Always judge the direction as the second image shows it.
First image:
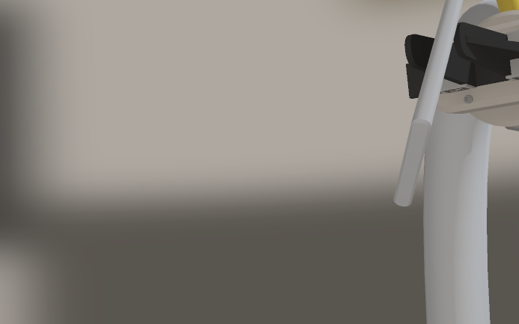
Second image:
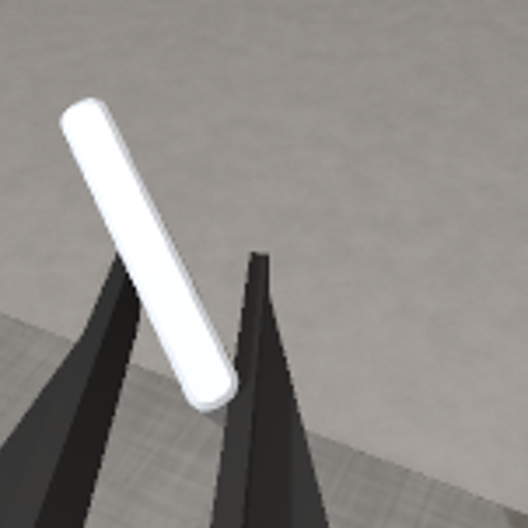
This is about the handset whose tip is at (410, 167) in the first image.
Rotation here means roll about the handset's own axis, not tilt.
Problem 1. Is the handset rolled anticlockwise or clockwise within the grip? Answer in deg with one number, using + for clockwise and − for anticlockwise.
-29
